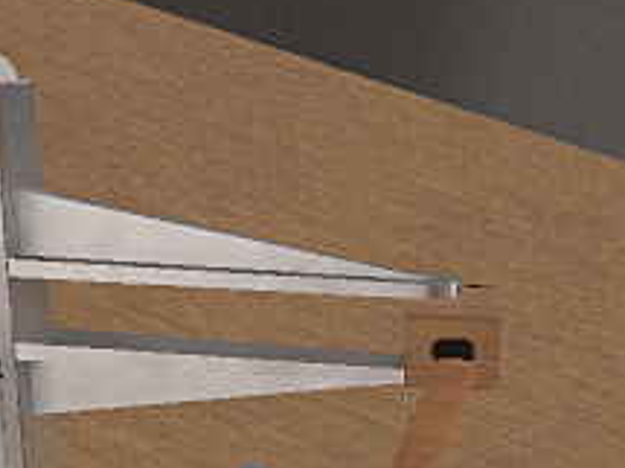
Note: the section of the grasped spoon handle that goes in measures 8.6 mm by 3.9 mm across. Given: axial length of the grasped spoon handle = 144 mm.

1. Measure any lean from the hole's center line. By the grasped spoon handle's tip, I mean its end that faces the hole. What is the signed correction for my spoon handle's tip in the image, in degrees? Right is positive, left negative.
-8°
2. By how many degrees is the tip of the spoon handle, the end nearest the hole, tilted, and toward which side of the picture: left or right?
8° to the right
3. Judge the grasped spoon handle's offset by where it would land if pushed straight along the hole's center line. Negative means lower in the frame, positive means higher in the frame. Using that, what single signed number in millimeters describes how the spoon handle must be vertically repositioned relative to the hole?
-4 mm
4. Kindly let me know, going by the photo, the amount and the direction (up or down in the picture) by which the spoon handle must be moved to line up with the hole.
Down, 4 mm
